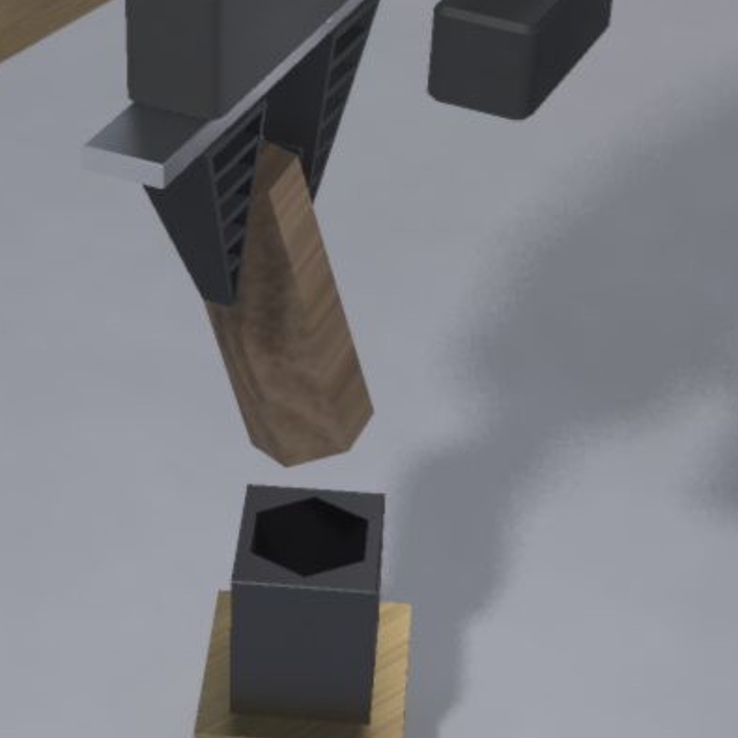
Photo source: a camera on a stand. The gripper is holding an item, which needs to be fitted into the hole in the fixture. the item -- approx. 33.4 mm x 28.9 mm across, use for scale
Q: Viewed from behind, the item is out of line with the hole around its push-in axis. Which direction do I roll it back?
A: Counterclockwise

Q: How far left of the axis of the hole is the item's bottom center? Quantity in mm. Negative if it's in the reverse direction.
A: 0.1

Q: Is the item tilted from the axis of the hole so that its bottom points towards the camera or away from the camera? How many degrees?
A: towards, 1°

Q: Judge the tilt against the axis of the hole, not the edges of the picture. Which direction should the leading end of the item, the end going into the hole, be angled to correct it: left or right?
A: left

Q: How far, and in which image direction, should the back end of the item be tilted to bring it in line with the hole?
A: 16° to the right

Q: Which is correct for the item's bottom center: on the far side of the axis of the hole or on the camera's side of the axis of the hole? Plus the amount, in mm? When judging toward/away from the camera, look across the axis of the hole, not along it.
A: camera's side, 1.7 mm

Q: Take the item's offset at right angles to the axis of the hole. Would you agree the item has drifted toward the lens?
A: Yes

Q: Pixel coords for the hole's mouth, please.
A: (310, 536)

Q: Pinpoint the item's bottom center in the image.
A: (312, 428)

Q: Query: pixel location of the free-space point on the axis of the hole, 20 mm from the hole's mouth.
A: (311, 476)

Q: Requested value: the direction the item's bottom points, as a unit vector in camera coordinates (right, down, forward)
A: [0.27, 0.83, 0.49]

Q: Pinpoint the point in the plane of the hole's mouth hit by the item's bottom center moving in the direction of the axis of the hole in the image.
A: (309, 540)
